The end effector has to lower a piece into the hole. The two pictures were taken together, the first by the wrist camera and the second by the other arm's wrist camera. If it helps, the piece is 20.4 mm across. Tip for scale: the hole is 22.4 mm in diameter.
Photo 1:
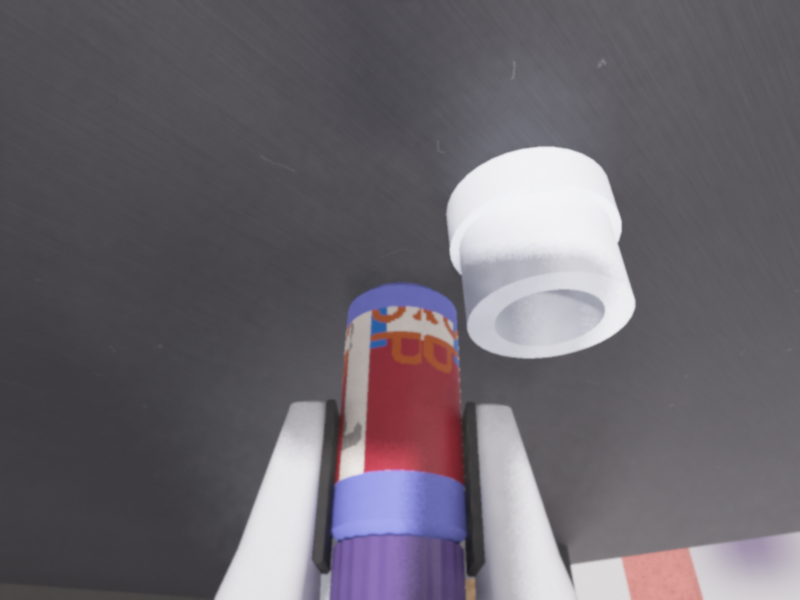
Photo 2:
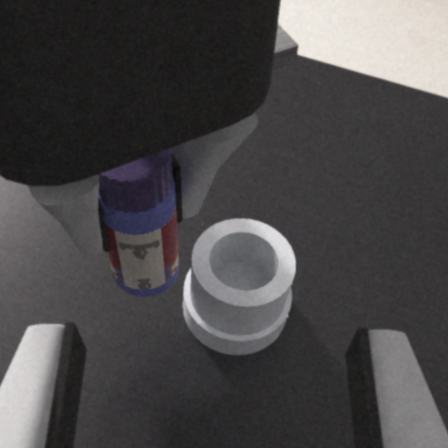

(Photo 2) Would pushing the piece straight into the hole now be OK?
Not yet. Swing the piece's rear end 3 degrees right, pivoting on its leading end. Shift the piece 30 mm right and 8 mm away from the camera. Then slide it straight in.
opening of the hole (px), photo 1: (549, 319)
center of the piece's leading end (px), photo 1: (402, 307)
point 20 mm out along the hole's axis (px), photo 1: (567, 411)
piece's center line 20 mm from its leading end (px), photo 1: (400, 405)
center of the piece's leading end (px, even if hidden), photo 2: (146, 271)
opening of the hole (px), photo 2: (243, 260)
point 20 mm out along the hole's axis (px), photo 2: (250, 223)
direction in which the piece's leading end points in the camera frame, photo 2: [-0.02, 0.59, 0.80]
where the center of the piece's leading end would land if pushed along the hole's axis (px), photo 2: (146, 274)
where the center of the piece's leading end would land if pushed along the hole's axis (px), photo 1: (402, 299)
